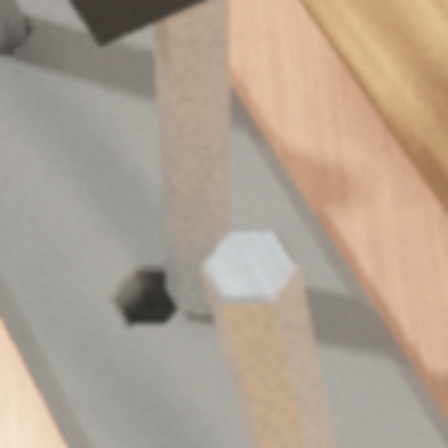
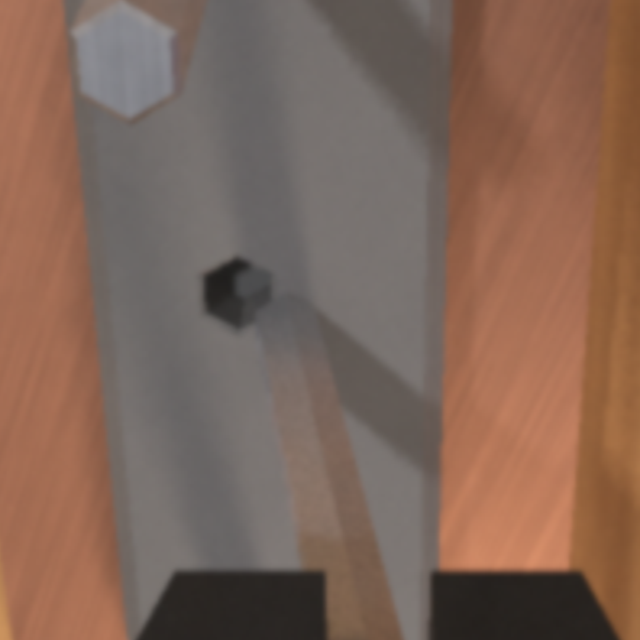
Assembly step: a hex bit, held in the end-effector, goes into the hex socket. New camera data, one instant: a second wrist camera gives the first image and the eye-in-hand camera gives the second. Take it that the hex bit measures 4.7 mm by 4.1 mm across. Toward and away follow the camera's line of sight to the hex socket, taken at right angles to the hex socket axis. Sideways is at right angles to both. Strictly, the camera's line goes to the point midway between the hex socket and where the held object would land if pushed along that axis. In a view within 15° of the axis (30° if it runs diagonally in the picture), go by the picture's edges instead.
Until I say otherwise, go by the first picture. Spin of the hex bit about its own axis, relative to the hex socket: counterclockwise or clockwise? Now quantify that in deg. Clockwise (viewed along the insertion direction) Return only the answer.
0°
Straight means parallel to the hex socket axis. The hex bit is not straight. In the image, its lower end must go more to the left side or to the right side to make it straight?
right
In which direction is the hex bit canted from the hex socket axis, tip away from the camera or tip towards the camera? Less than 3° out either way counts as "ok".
ok
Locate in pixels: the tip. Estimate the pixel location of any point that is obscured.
(198, 292)
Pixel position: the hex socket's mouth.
(149, 295)
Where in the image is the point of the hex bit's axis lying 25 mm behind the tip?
(192, 70)
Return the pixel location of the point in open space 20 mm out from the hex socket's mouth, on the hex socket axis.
(97, 139)
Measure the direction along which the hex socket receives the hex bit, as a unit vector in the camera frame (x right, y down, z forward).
[-0.01, 0.55, 0.84]
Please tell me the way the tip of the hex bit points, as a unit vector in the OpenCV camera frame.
[-0.13, 0.60, 0.79]
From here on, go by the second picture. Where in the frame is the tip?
(284, 323)
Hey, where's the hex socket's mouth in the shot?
(237, 295)
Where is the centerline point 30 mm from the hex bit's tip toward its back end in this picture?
(339, 558)
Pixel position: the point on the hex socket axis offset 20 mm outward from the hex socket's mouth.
(216, 437)
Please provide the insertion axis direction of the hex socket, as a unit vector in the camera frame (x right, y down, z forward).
[0.00, -0.59, 0.81]
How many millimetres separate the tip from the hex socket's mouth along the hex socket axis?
0 mm
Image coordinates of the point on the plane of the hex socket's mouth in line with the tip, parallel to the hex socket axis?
(285, 321)
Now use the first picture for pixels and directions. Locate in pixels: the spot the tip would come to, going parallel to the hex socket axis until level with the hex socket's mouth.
(199, 295)
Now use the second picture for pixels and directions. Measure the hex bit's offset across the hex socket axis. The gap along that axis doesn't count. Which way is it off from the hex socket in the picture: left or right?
Right
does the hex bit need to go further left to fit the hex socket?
yes
